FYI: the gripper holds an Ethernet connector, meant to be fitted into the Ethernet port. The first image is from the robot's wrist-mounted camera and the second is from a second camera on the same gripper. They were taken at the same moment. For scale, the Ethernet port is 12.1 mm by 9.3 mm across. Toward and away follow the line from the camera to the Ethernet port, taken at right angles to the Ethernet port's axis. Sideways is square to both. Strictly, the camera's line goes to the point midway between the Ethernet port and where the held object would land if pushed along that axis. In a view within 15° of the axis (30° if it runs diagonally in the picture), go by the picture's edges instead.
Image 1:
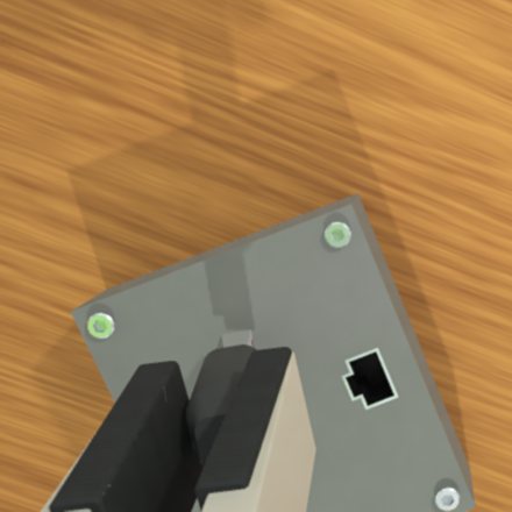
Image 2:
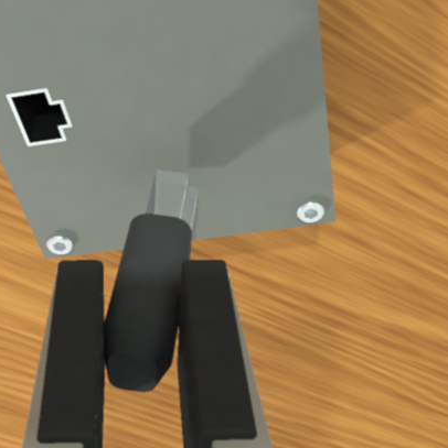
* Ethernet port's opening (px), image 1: (371, 378)
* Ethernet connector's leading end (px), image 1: (240, 355)
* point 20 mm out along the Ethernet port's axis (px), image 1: (367, 408)
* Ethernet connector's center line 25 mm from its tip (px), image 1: (231, 395)
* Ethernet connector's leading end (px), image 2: (171, 192)
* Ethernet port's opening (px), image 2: (37, 118)
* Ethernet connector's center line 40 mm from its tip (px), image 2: (139, 339)
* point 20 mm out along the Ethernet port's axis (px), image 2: (22, 183)
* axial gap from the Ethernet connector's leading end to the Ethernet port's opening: 7 mm
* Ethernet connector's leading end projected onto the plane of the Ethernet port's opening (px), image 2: (171, 169)
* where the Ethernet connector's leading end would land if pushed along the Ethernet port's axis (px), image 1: (246, 346)

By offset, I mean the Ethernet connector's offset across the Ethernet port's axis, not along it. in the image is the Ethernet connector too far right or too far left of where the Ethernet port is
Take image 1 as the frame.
too far left

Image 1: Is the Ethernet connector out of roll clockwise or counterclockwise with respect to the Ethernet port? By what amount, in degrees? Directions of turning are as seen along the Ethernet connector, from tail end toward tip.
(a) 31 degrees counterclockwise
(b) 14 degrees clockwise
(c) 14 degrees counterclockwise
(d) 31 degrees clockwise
b

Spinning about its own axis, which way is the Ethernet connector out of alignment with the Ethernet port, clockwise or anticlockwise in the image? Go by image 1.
It's out clockwise.

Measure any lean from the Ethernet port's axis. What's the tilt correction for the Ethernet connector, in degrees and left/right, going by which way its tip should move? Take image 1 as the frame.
7° right

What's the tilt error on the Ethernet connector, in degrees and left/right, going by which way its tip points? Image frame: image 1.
7° left

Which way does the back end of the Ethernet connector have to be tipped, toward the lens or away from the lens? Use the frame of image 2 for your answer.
Away from the lens

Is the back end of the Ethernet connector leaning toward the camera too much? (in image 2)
Yes

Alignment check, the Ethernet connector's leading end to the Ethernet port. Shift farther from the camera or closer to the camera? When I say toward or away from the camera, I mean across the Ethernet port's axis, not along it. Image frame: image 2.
closer

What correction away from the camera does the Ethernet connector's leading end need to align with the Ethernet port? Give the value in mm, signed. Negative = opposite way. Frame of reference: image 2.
-9
